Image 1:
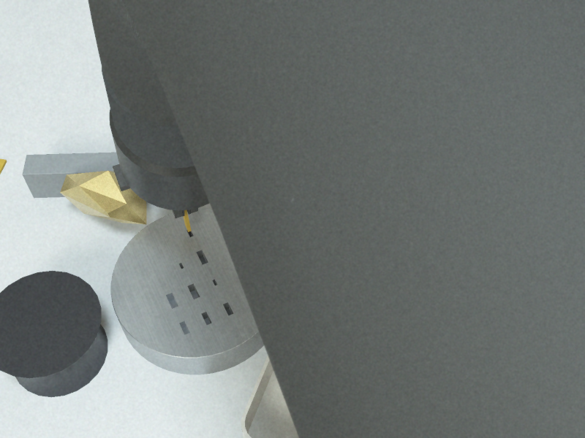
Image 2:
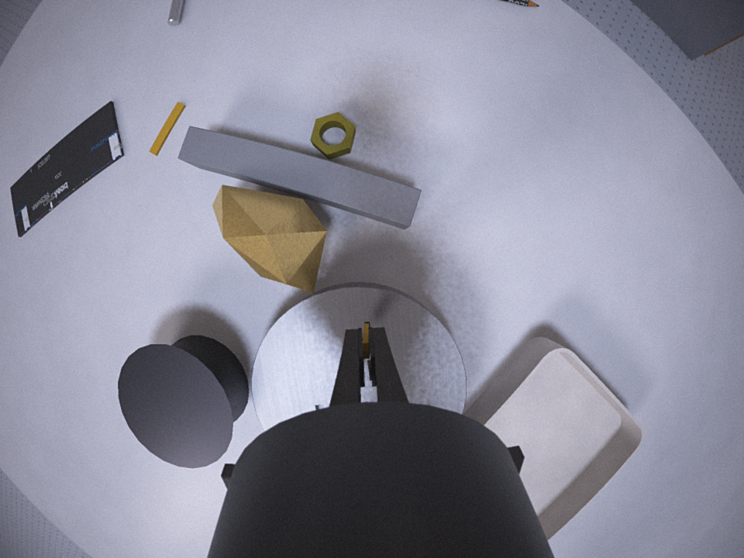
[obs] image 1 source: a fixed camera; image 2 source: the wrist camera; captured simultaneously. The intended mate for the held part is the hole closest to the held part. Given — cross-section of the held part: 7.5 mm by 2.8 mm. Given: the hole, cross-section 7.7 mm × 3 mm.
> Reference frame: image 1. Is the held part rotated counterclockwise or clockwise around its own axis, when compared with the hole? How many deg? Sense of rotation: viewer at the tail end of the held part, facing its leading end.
Clockwise, 3°
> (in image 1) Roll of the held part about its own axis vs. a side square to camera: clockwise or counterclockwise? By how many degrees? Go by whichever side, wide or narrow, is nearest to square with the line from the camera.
Unclear from this view: probably between 1° clockwise and 30° counterclockwise. I'd look again from closer, or from another side.
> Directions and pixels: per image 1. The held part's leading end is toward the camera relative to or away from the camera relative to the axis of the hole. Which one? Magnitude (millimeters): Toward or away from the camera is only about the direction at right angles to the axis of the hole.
Away, 0.4 mm
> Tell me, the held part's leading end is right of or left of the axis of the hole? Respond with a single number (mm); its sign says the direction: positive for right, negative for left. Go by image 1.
-0.6
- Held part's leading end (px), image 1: (188, 227)
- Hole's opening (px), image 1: (190, 233)
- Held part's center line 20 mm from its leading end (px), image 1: (185, 213)
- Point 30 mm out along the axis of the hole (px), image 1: (185, 211)
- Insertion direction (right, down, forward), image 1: [0.01, 0.56, 0.83]
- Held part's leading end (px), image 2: (366, 330)
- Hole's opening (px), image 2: (367, 328)
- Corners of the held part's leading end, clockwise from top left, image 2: (363, 323), (368, 323), (369, 336), (364, 336)
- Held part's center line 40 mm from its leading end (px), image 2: (366, 349)
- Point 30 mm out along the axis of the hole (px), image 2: (367, 340)
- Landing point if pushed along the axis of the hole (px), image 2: (366, 327)
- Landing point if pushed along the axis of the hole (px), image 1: (189, 232)
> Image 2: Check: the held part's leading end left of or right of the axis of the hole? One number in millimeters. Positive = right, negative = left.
-0.5
